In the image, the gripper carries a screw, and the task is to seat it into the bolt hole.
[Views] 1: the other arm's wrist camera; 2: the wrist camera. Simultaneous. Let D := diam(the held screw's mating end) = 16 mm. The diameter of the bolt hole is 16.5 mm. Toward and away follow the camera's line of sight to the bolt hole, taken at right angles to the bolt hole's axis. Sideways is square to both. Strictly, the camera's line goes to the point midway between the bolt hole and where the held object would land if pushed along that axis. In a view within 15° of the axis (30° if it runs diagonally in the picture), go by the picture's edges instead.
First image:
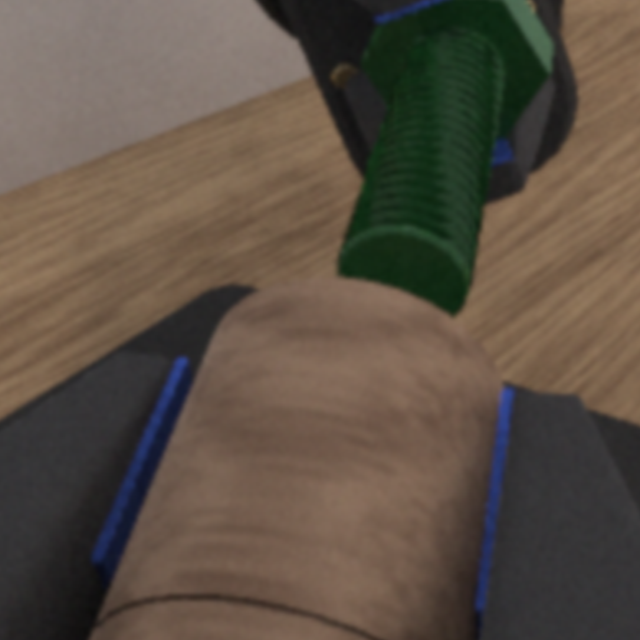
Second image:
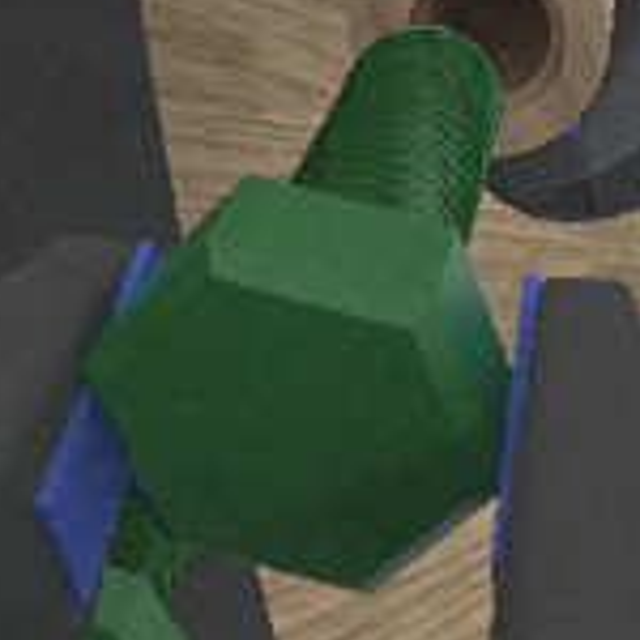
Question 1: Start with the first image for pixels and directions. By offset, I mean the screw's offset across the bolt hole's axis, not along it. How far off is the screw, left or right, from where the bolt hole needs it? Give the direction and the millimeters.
2.0 mm right
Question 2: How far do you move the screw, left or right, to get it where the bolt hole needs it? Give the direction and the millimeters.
2.0 mm left
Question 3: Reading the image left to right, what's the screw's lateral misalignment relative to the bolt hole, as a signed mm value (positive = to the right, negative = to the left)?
+2.0 mm
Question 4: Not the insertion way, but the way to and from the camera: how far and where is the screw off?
1.9 mm too far from the camera
